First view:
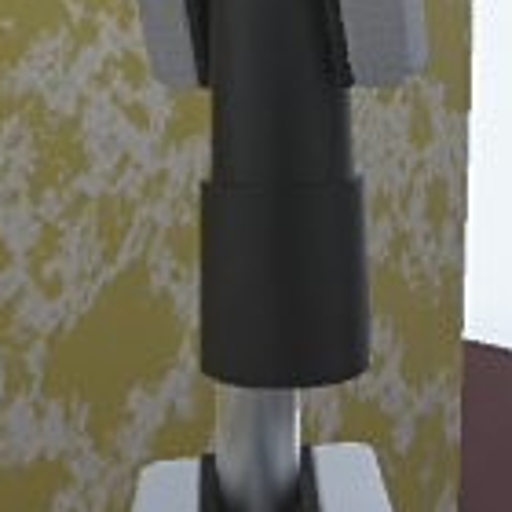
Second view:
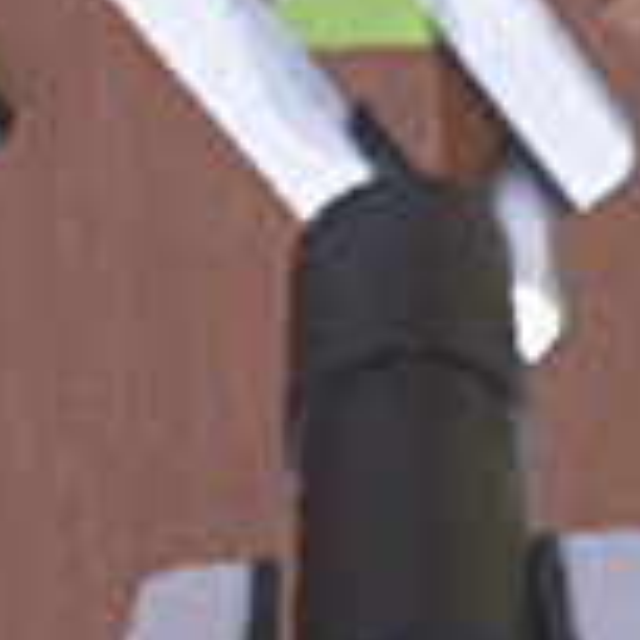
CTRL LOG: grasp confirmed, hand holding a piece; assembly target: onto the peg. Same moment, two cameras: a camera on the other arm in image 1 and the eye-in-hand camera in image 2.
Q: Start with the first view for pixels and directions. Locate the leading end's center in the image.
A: (285,365)
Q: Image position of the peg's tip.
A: (257,343)
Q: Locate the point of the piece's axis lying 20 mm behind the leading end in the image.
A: (282,162)
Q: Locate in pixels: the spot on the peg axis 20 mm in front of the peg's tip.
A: (254,156)
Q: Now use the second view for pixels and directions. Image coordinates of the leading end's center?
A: (402,265)
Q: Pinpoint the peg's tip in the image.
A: (506,327)
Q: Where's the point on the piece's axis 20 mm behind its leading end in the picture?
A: (410,473)
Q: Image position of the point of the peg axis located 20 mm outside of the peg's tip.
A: (530,540)
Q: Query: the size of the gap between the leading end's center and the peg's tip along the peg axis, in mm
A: 0.1
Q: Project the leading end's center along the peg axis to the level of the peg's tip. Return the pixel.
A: (402,264)
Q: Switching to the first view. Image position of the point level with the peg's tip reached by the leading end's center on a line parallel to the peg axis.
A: (285,367)
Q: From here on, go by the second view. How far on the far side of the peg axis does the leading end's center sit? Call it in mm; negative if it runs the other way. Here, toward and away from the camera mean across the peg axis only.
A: -7.1
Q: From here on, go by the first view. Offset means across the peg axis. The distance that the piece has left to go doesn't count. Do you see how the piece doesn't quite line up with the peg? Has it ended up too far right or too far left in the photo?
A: It's ended up too far right.
